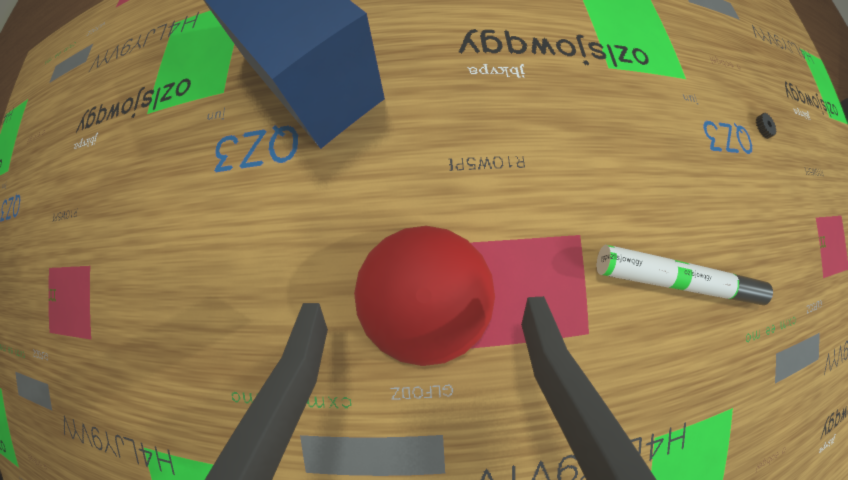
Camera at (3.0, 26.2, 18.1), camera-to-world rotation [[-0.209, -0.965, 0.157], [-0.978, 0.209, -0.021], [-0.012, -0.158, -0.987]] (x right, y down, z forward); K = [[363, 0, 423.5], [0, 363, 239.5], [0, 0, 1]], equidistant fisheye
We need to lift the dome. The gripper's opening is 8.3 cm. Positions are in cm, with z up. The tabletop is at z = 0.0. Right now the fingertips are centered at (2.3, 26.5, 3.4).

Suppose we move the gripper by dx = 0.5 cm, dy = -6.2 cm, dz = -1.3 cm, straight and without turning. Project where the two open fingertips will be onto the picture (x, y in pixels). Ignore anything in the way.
(465, 276) and (629, 267)

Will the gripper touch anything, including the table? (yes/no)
yes
